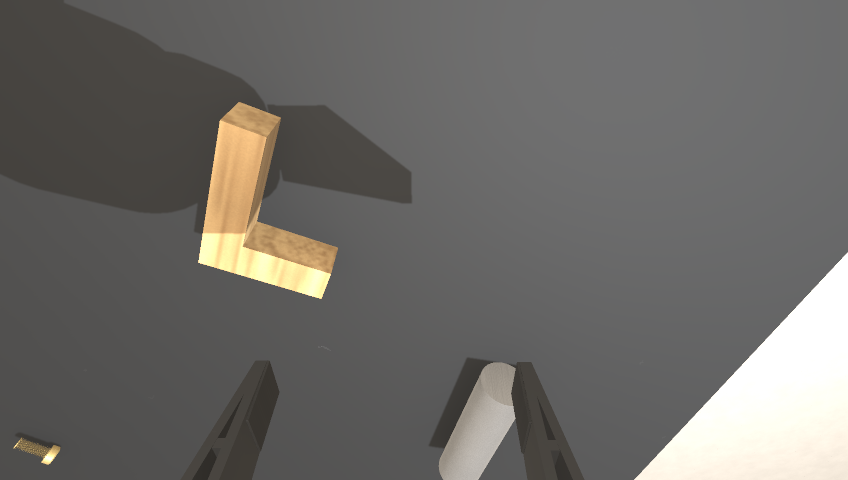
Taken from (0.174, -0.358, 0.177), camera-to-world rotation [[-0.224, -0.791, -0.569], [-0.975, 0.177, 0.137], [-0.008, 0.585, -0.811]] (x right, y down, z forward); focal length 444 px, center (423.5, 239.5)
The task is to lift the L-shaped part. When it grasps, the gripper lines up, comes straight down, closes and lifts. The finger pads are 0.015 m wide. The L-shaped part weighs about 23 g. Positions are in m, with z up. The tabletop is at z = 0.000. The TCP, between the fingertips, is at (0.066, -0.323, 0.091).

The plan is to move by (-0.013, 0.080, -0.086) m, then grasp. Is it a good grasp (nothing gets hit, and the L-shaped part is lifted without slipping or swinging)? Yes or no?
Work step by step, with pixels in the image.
Open fingertips: (186, 271) and (330, 271)
Their height above the table: 0.006 m
Way in: a finger hits the L-shaped part at (323, 278).
Answer: No

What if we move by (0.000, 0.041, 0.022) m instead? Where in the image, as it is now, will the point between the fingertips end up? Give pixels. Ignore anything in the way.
(246, 464)

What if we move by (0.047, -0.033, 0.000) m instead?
(477, 235)
